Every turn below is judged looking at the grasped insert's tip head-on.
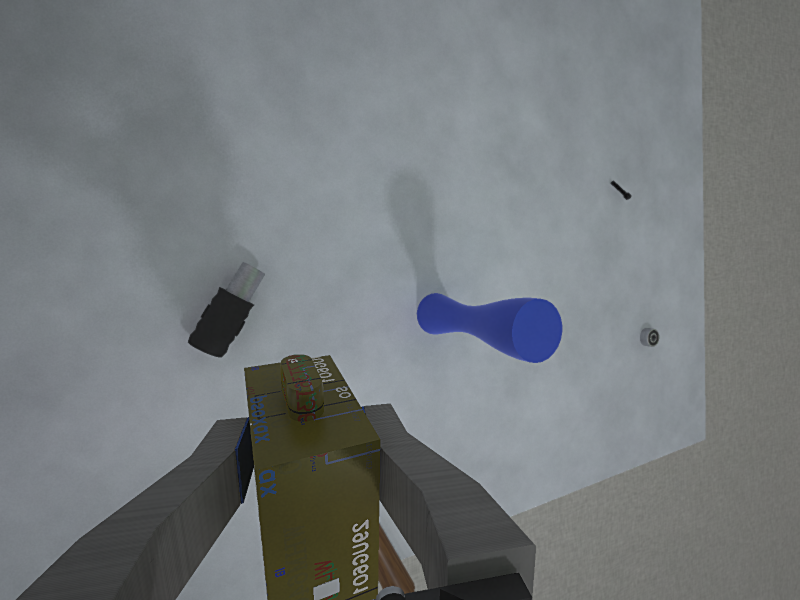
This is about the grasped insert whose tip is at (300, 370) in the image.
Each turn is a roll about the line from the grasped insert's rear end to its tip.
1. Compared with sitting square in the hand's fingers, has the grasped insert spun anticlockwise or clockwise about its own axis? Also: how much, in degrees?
Anticlockwise, 13 degrees

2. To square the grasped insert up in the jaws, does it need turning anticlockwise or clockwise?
Clockwise
